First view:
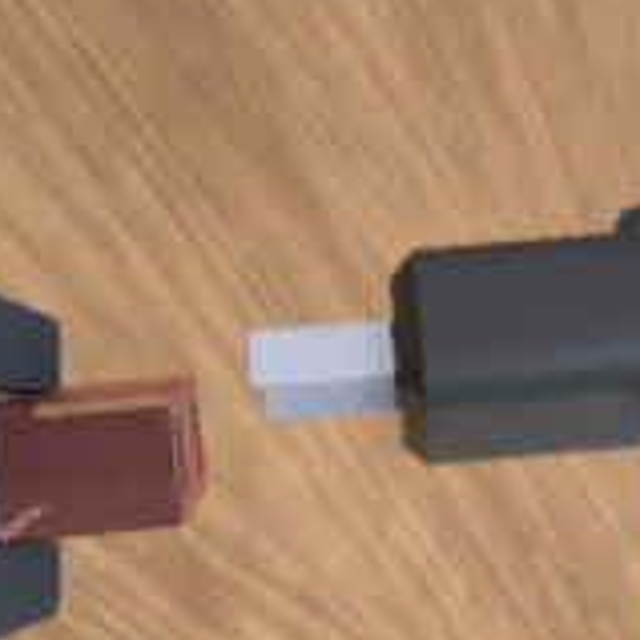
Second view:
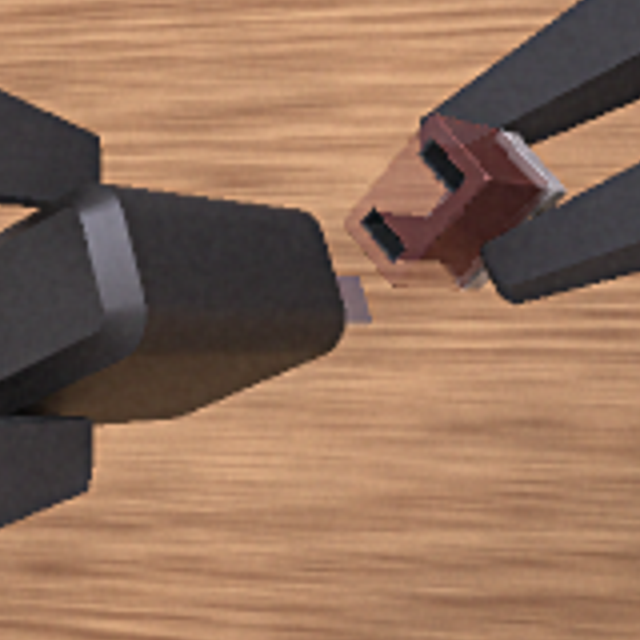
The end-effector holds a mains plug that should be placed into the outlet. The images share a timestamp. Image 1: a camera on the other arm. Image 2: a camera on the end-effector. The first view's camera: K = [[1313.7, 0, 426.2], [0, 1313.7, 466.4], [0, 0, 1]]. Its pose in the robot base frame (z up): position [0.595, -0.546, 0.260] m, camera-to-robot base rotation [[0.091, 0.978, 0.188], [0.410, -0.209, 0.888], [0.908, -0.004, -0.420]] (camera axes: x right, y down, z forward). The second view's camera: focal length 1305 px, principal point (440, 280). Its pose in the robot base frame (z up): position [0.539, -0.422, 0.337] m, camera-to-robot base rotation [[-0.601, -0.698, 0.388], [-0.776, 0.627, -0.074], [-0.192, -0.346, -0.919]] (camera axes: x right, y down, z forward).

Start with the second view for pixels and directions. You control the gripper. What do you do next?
Twist the mains plug 23.2 degrees counterclockwise, as seen from its back end. Move the mains plug 16 mm toward the top of the picture and 9 mm to the near side. Then slide it straight in.
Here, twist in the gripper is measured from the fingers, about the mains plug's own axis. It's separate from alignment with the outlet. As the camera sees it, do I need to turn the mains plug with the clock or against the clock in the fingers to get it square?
with
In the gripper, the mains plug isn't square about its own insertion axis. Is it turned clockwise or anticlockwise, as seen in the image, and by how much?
anticlockwise, 21.0°
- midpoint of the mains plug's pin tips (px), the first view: (253, 380)
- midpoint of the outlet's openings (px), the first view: (189, 445)
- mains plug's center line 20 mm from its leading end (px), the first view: (429, 364)
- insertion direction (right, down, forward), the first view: [-0.99, 0.10, -0.03]
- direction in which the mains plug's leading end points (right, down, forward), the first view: [-1.00, 0.09, -0.02]
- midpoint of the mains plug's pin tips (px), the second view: (326, 318)
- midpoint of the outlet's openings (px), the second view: (411, 201)
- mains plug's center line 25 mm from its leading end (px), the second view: (196, 316)
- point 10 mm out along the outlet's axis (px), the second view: (368, 195)
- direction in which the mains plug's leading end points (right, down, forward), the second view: [0.52, 0.03, 0.85]
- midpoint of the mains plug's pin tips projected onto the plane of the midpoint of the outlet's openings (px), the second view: (350, 318)
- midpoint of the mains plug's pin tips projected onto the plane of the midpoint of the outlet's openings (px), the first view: (205, 384)
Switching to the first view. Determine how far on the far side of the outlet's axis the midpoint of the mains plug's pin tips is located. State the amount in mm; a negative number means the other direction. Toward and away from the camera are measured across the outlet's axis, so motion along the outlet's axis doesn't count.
17
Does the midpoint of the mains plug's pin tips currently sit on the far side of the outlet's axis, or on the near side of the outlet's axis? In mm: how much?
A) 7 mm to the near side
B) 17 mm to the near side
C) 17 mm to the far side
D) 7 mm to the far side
C
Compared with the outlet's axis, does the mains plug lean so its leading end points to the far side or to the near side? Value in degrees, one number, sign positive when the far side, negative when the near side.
0.5
